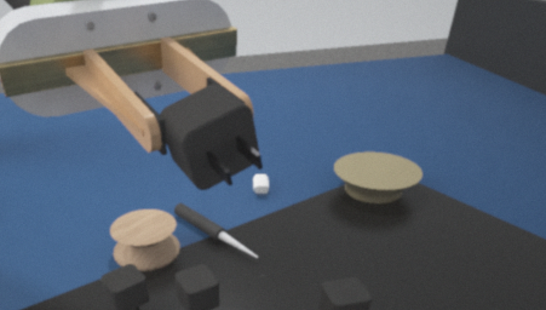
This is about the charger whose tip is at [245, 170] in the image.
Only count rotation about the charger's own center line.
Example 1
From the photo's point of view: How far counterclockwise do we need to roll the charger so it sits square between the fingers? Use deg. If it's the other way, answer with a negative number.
-15
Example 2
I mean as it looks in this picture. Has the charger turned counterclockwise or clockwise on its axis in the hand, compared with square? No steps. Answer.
counterclockwise
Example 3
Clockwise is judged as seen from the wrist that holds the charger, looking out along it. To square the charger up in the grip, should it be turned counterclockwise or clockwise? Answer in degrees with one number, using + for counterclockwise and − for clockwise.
15
